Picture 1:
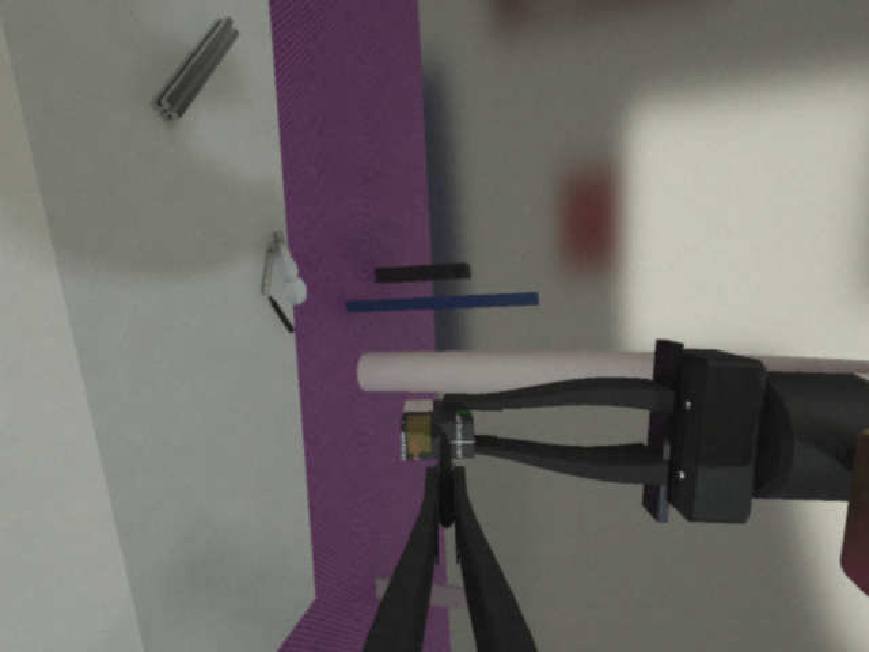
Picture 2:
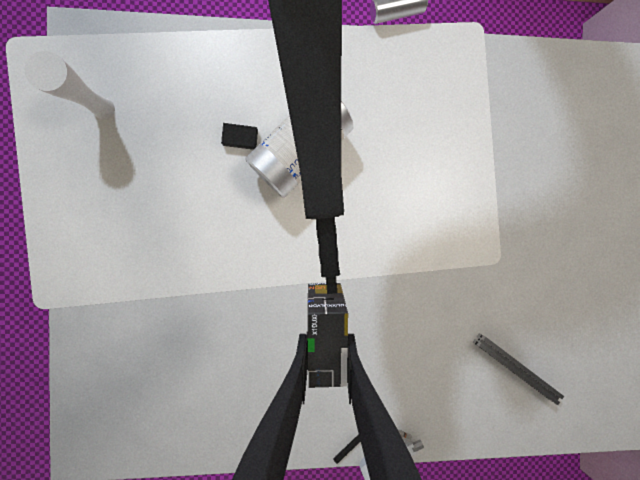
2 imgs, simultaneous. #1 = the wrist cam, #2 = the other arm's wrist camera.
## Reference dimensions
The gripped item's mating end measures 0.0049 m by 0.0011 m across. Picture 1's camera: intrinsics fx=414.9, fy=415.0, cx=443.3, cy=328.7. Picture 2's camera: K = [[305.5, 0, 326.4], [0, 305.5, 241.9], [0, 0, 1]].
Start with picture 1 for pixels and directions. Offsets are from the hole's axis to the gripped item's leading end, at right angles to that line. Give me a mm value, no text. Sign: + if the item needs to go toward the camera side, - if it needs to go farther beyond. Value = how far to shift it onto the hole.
-2
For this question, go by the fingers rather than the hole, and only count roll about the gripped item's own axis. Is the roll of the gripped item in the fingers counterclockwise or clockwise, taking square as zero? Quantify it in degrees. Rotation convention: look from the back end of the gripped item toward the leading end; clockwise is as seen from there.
Unclear from this view: probably between 9° clockwise and 21° counterclockwise. I'd look again from closer, or from another side.
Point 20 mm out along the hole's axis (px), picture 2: (328, 258)
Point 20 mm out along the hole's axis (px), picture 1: (446, 457)
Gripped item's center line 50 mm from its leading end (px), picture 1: (446, 507)
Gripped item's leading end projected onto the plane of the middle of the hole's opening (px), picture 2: (332, 298)
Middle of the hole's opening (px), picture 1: (444, 439)
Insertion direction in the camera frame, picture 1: [-0.02, -0.10, 0.99]
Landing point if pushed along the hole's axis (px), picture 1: (444, 435)
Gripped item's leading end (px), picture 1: (444, 437)
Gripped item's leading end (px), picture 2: (332, 293)
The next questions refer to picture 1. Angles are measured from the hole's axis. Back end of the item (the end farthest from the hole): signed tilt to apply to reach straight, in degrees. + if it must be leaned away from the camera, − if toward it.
-5°
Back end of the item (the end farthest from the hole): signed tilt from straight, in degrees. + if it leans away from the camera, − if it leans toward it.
5°
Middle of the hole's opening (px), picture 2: (328, 299)
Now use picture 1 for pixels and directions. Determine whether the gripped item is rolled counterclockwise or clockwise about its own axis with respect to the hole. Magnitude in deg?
Hard to tell from this view: somewhere between 21° clockwise and 9° counterclockwise. A closer look or another angle would help.
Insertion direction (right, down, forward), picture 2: [0.00, 0.97, 0.26]
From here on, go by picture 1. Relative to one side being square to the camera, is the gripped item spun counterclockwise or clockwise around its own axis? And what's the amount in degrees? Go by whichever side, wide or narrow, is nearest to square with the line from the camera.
Can't tell exactly from this view: probably between 11° clockwise and 20° counterclockwise. I'd look again from closer, or from another side.
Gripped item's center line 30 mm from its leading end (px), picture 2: (326, 230)
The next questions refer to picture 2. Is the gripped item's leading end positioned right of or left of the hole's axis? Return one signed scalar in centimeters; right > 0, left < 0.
0.2
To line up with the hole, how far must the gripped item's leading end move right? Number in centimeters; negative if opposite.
-0.2
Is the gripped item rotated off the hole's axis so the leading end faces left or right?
Right
